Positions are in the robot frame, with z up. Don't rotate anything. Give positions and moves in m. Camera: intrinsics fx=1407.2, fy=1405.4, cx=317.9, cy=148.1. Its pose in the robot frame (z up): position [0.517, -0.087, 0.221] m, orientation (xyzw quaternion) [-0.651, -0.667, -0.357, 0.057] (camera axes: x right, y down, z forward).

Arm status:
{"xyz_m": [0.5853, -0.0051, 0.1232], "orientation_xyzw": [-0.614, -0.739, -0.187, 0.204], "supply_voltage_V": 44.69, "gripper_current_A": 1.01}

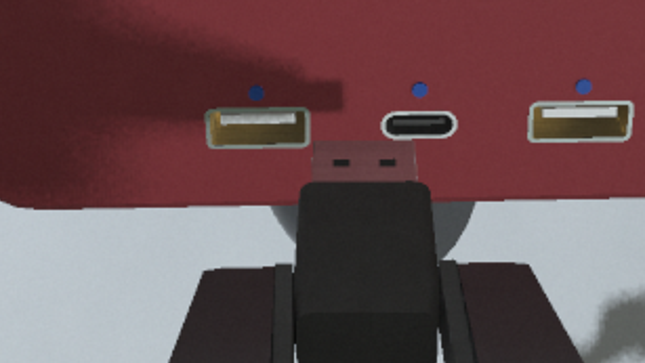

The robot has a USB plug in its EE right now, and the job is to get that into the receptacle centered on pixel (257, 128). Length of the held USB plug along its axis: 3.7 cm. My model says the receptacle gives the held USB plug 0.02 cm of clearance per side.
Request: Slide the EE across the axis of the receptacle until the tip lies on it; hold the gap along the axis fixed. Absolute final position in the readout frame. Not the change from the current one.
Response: [0.5914, -0.0153, 0.1162]
